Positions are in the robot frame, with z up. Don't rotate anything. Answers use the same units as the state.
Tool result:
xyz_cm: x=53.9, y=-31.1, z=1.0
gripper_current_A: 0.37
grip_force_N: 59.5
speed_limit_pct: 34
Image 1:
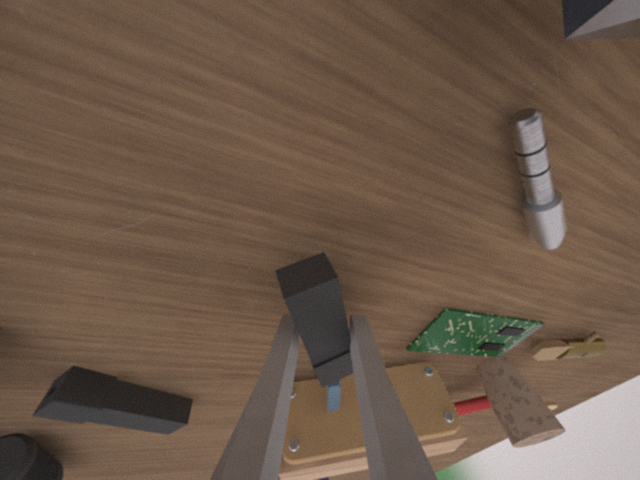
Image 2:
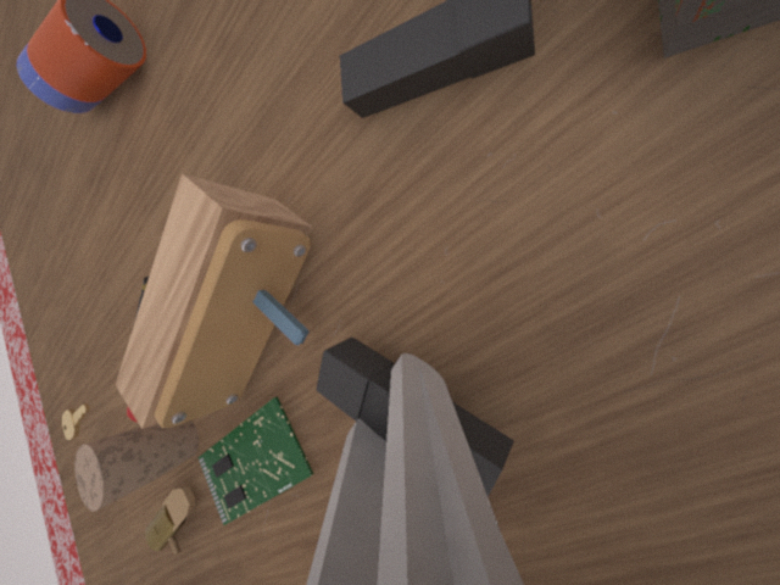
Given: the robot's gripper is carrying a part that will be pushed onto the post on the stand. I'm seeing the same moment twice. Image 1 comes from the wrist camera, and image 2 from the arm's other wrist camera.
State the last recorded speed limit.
34%
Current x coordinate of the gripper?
53.9
